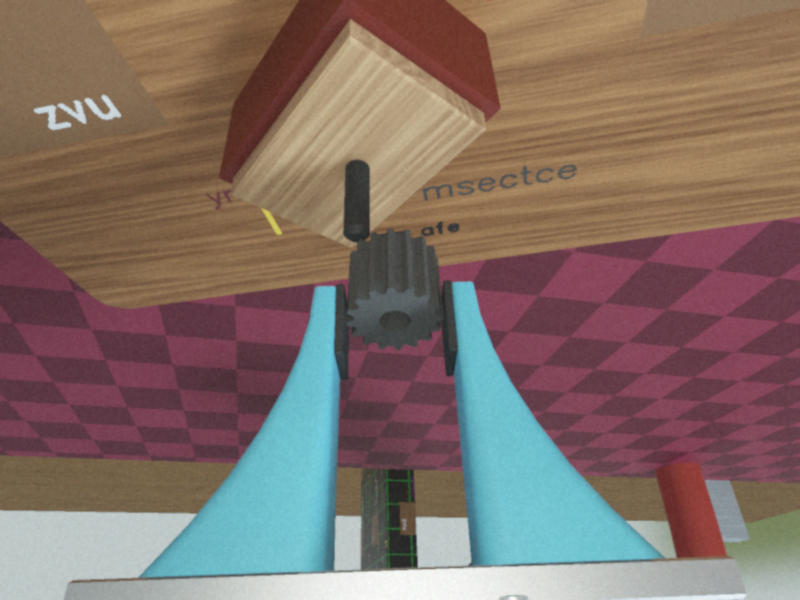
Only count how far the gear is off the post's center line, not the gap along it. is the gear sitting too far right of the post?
yes

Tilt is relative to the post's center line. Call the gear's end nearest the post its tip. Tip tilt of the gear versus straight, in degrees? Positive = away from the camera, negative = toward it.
+9°

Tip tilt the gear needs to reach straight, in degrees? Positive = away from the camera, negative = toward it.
-9°
